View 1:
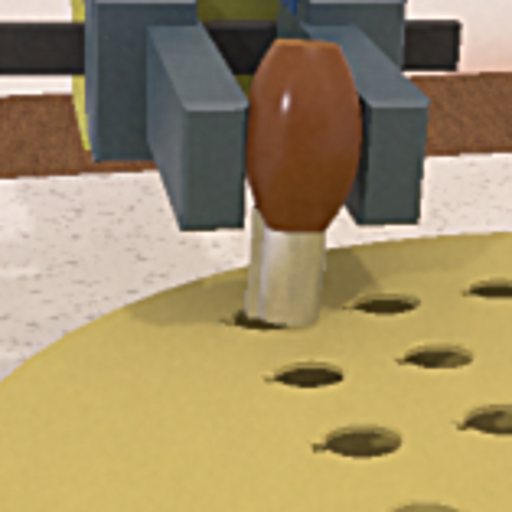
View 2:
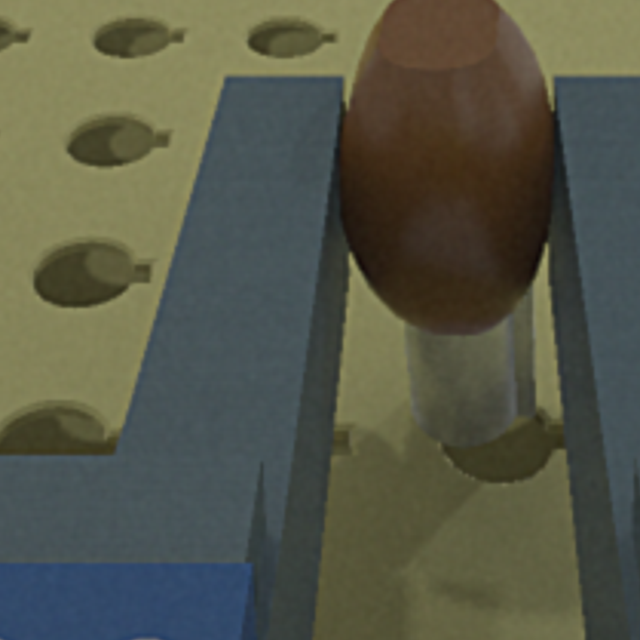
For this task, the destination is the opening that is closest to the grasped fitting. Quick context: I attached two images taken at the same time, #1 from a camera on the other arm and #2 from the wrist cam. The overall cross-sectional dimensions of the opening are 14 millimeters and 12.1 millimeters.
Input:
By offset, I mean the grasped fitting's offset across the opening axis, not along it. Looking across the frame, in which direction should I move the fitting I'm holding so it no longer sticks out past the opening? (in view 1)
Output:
To the left.
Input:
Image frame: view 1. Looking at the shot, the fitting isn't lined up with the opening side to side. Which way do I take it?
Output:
Left
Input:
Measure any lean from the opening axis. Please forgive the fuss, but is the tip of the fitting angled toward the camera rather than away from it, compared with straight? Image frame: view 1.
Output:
Yes
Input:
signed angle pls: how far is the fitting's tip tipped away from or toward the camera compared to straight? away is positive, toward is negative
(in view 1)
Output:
-5.9°
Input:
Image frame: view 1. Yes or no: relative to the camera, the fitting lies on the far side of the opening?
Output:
No
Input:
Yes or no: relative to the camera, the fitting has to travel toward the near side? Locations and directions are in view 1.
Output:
No
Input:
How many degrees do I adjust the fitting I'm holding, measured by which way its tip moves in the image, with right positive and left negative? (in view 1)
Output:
5.4°
